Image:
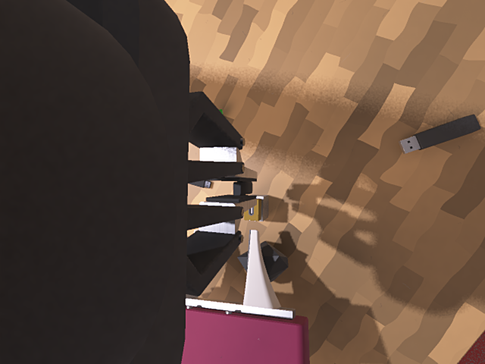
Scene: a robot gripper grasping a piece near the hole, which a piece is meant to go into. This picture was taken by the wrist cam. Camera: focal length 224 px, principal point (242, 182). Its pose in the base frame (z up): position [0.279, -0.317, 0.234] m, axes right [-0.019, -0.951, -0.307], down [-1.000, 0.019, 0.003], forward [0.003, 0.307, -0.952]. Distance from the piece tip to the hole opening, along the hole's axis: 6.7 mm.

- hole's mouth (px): (251, 209)
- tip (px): (251, 187)
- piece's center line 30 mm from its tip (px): (240, 188)
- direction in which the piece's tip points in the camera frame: [0.31, 0.00, 0.95]
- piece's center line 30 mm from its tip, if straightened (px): (240, 188)
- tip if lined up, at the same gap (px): (249, 210)
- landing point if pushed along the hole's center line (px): (253, 187)
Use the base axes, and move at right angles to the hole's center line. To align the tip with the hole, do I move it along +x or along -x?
-x
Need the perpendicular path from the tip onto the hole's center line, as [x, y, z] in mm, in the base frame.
[-20.5, 2.5, 0.0]
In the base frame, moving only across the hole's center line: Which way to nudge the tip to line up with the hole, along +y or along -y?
+y
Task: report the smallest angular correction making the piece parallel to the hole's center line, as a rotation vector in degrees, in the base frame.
[0, 0, 0]
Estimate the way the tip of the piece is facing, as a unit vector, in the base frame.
[-0.01, -0.01, -1.00]
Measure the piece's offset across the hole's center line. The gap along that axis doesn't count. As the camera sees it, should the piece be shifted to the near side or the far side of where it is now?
the far side
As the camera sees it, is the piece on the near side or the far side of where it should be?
the near side
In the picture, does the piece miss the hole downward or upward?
It misses upward in the picture.
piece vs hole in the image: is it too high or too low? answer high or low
high
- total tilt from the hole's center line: 1 deg
